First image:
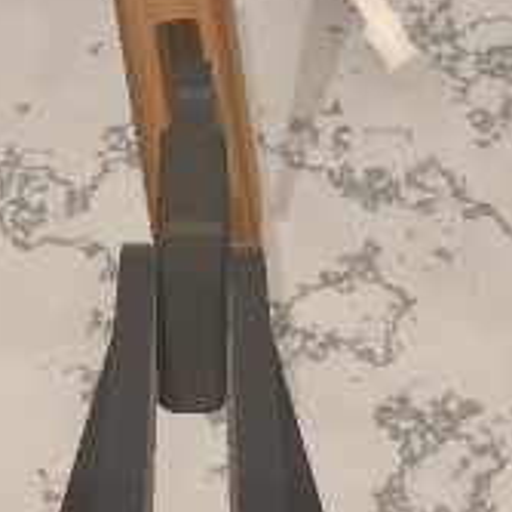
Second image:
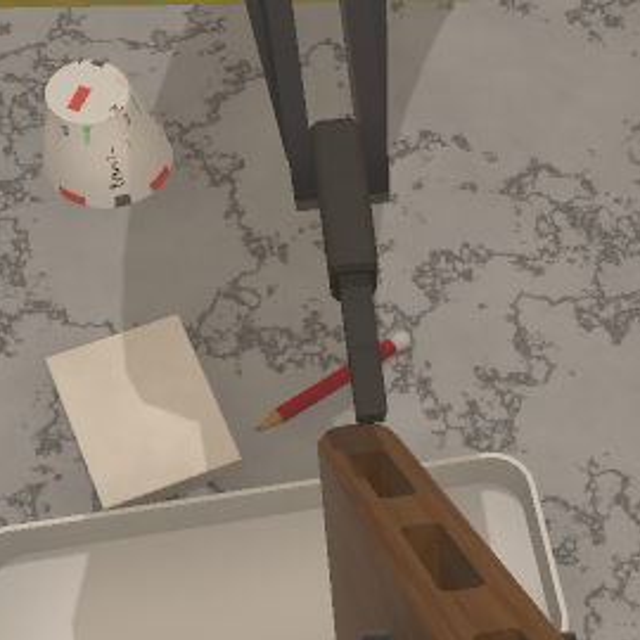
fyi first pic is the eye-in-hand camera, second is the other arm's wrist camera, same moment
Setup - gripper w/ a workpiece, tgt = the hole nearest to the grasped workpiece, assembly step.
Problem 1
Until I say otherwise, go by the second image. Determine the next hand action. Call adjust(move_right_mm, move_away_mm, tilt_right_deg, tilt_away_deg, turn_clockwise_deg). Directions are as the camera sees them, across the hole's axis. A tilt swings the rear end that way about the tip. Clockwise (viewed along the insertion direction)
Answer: adjust(1.2, -2.1, 3, -21, -9)
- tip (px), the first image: (192, 127)
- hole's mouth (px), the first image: (188, 103)
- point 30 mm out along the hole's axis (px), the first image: (175, 134)
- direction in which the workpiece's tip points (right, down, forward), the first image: [0.03, -0.54, 0.84]
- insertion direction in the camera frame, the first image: [0.08, -0.20, 0.98]
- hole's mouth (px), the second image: (382, 472)
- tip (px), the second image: (371, 419)
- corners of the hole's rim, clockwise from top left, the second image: (349, 453), (385, 449), (418, 493), (379, 499)
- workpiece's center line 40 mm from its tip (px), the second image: (340, 179)
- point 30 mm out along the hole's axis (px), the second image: (370, 296)
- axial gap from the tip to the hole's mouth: 8.9 mm
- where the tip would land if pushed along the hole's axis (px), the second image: (375, 469)
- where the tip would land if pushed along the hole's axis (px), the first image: (195, 118)
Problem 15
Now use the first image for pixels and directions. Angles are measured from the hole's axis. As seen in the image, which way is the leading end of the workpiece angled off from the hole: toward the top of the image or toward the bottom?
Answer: top
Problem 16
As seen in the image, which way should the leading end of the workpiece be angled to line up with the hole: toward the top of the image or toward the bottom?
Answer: bottom
